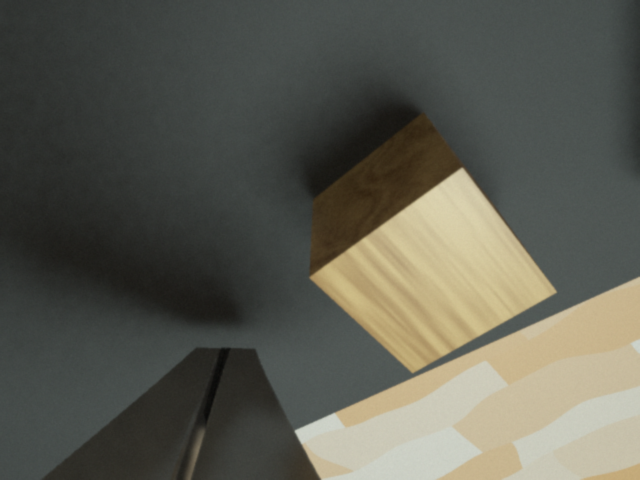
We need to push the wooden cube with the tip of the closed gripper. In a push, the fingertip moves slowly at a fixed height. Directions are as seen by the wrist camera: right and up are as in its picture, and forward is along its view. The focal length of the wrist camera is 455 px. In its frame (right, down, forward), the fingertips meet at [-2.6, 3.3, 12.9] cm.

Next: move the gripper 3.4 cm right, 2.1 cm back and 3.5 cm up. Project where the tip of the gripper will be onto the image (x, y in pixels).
[351, 229]

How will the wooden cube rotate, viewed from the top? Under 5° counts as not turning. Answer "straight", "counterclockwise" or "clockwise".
clockwise
